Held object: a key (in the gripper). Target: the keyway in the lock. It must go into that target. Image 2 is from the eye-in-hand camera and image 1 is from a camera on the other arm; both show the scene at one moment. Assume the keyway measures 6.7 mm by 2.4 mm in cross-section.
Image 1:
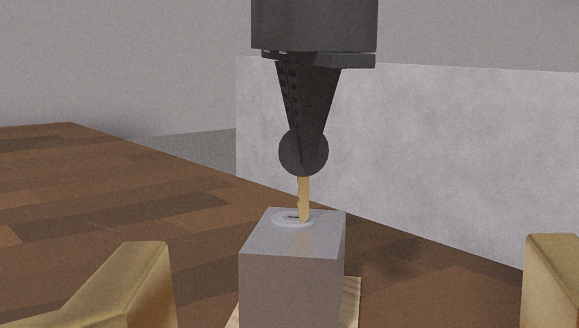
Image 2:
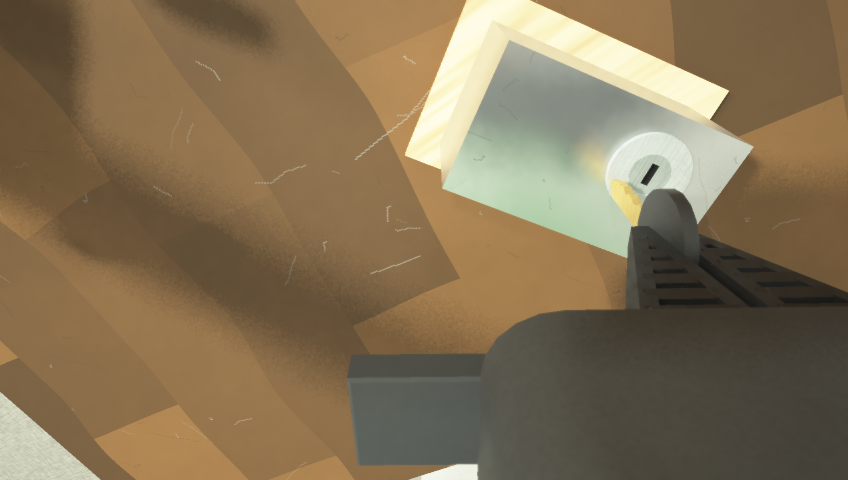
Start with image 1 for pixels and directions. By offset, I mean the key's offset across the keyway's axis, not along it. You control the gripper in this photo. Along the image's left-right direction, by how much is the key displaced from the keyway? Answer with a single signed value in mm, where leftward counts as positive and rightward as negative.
-5.0 mm

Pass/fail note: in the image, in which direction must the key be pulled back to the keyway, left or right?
Left
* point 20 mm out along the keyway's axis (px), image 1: x=293, y=182
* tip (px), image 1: x=302, y=222
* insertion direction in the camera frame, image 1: [-0.01, 0.98, 0.21]
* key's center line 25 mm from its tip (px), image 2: x=643, y=220
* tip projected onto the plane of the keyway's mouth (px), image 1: x=302, y=222
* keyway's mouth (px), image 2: x=649, y=174
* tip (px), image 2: x=614, y=182
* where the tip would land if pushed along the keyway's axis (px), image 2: x=614, y=182
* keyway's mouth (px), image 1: x=293, y=217
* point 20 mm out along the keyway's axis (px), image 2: x=677, y=202
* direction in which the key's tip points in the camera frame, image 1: [-0.01, 0.98, 0.21]

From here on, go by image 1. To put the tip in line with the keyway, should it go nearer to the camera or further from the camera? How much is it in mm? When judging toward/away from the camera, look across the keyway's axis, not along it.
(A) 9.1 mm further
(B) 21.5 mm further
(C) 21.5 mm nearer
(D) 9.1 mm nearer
A

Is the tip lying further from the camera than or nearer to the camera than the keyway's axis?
nearer
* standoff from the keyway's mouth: 0.2 mm
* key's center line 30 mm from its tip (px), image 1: x=303, y=167

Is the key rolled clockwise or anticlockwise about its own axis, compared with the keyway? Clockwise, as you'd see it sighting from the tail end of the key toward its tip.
anticlockwise

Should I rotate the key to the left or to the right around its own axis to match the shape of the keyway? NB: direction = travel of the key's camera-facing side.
left
